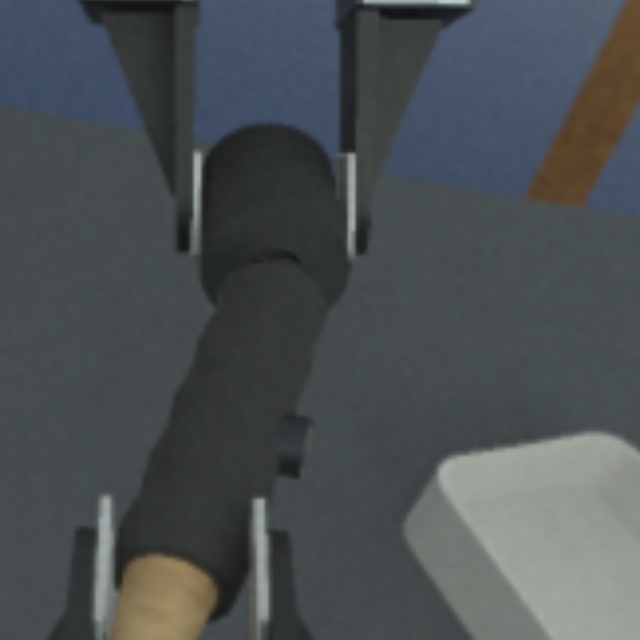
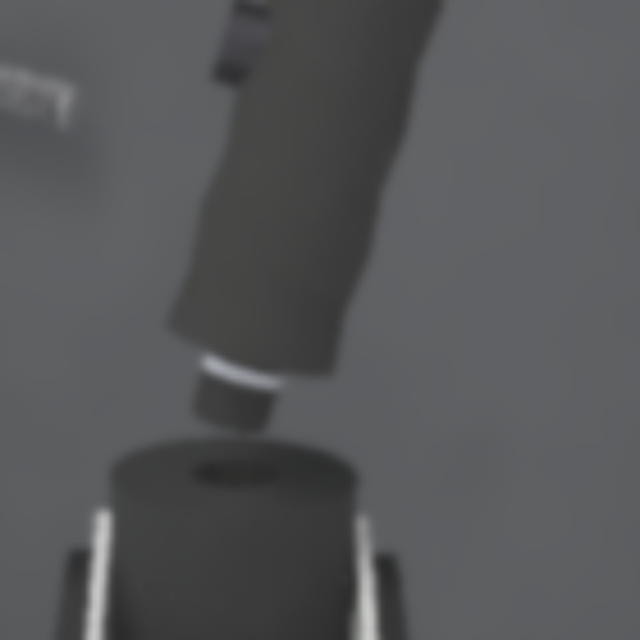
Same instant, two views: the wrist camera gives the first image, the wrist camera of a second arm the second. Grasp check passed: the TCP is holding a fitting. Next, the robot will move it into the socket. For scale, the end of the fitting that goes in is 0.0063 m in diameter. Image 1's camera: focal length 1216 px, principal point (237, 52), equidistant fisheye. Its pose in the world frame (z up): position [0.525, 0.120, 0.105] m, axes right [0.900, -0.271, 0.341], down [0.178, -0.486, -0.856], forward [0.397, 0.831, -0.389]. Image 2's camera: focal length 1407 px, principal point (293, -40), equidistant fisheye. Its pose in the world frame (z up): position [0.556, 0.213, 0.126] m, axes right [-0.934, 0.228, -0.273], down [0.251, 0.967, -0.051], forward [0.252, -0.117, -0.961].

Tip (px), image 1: (282, 276)
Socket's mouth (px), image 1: (275, 270)
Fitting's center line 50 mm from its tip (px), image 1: (175, 572)
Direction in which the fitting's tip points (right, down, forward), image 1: [0.24, -0.46, 0.86]
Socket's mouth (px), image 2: (234, 473)
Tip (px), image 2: (227, 421)
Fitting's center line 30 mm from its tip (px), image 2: (334, 65)
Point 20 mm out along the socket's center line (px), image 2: (237, 239)
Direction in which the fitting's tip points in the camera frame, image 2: [-0.28, 0.95, -0.11]
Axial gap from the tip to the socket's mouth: 5 mm
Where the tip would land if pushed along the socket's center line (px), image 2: (226, 484)
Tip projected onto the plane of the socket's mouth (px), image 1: (280, 253)
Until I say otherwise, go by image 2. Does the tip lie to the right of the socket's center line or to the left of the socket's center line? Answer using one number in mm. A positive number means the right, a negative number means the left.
-1
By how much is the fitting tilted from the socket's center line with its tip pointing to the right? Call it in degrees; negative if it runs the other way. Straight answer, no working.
-15.5
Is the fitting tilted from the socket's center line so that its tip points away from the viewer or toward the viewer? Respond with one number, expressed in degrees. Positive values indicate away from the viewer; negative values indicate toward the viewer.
-4.4
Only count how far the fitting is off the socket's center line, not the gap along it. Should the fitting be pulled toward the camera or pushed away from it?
pushed
